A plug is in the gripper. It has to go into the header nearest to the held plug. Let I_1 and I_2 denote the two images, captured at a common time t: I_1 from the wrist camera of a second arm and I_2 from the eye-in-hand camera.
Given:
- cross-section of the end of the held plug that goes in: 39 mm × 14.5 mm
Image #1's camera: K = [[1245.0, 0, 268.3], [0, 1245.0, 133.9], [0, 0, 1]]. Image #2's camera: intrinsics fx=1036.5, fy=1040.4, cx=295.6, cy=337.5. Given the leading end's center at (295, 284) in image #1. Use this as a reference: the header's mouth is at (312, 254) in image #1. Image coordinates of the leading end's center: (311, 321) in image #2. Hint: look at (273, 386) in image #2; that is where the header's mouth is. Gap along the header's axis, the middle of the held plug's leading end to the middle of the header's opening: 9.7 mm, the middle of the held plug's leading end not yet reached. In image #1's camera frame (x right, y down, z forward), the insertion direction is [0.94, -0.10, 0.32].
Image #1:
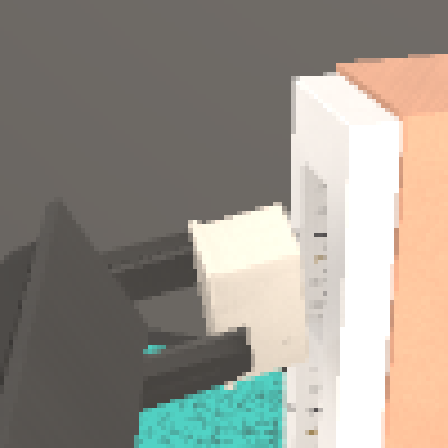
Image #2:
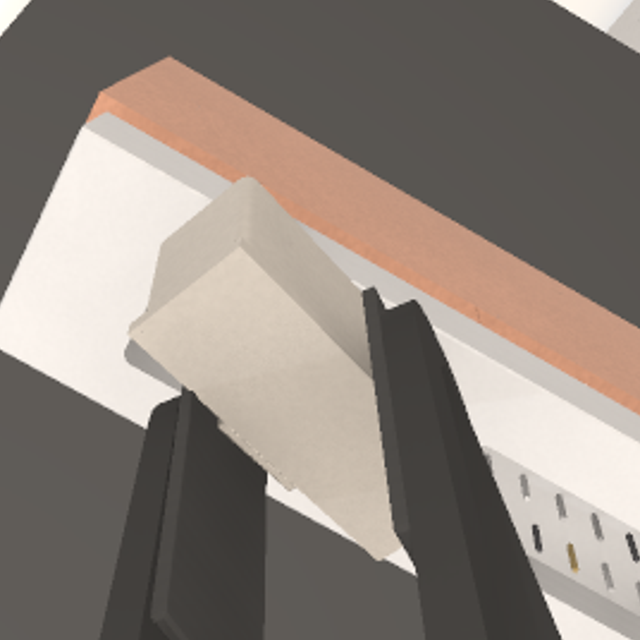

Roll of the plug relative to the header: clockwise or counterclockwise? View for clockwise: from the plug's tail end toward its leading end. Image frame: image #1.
Clockwise
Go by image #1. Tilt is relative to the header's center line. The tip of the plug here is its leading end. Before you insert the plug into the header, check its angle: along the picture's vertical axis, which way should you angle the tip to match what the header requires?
Down
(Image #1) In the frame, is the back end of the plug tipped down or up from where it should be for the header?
down
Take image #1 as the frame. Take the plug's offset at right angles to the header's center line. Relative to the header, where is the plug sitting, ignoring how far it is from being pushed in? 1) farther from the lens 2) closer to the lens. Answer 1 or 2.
2
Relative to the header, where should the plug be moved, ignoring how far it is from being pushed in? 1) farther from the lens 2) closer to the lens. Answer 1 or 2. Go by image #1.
1
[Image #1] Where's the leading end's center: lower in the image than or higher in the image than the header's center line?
Lower
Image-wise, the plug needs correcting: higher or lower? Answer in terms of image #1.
Higher
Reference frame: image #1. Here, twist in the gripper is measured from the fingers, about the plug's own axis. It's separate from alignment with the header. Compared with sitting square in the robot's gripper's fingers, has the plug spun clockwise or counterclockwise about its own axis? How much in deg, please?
Counterclockwise, 15 degrees
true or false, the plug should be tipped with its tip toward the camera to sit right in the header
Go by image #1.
false
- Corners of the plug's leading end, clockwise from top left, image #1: (279, 200), (301, 250), (310, 363), (290, 313)
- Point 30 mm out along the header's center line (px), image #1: (186, 271)
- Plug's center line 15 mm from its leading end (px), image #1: (228, 303)
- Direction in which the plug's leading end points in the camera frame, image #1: [0.95, -0.25, 0.16]
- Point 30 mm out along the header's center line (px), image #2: (235, 500)
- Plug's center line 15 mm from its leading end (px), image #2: (315, 393)
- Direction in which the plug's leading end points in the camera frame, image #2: [-0.01, -0.53, 0.85]
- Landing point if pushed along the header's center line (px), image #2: (319, 295)
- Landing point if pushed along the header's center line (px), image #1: (337, 278)
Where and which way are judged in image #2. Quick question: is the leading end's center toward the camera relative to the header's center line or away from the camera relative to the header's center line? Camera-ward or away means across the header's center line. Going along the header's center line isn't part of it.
Toward
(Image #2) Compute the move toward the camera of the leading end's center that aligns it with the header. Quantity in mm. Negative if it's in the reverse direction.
-14.3
